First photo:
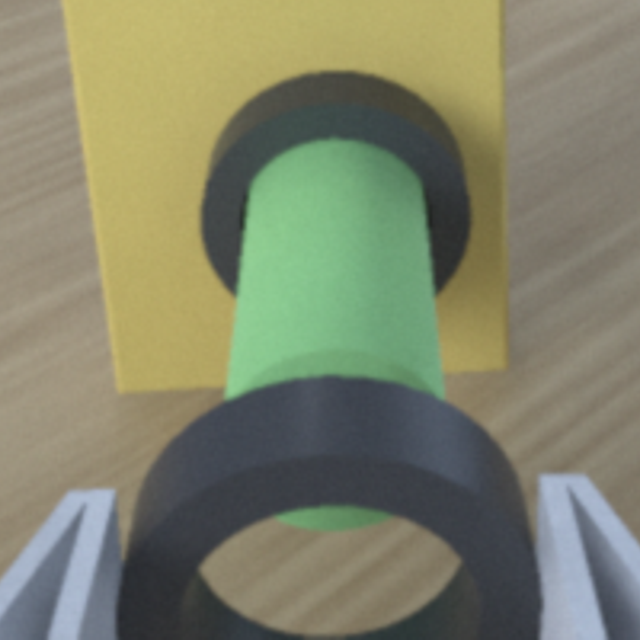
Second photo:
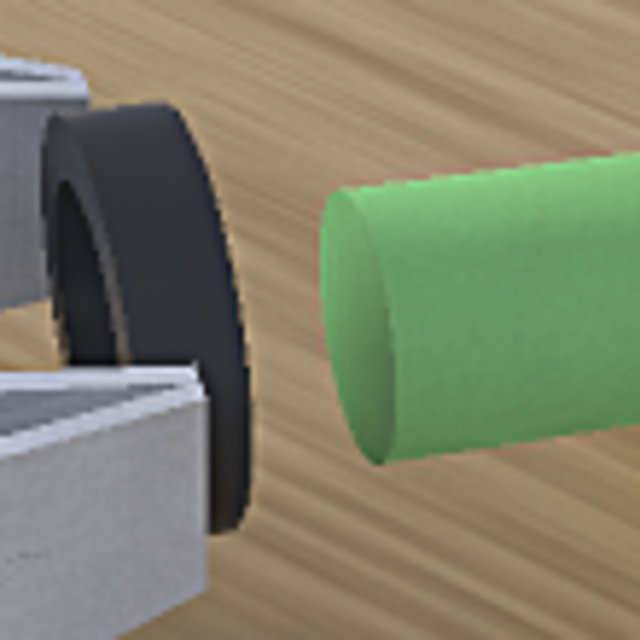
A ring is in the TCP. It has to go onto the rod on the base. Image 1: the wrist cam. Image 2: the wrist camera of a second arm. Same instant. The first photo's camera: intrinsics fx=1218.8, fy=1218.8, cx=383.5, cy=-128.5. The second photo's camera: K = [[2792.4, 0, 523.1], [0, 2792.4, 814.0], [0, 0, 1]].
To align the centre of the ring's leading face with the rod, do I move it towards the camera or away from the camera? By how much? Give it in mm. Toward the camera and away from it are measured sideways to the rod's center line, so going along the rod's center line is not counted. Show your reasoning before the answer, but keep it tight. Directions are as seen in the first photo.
The first photo: leading end at (330, 532), rod at (335, 442)
The second photo: leading end at (197, 319), rod at (356, 329)
Let g be the gap along the axis, d the offset away from the first photo's camera, and s the offset to the right in the first photo
s ≈ -0.3 mm
In the first photo it looks 6.2 mm out along the axis: 0.69 g + 0.72 d = 6.2
In the second photo it looks 11.1 mm out along the axis: 0.97 g + 0.16 d - 0.18 s = 11.1
Solving: g = 11.8 mm, d = -2.7 mm
So: 2.7 mm away
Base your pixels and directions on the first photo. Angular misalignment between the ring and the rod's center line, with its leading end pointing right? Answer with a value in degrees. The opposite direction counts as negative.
-1
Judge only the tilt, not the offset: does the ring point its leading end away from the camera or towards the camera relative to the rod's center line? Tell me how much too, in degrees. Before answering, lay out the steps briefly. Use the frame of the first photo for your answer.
If it were straight, the ring would be seen about 47° from end-on
It's seen about 47° from end-on
Its rear end leans 47 - 47 = 0°
So: 0 deg
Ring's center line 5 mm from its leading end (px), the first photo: (331, 589)
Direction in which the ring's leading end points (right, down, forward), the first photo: [-0.05, -0.32, 0.95]
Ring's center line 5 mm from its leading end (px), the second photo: (128, 329)
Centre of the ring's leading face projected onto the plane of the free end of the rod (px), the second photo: (357, 297)
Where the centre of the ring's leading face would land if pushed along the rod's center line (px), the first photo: (331, 418)
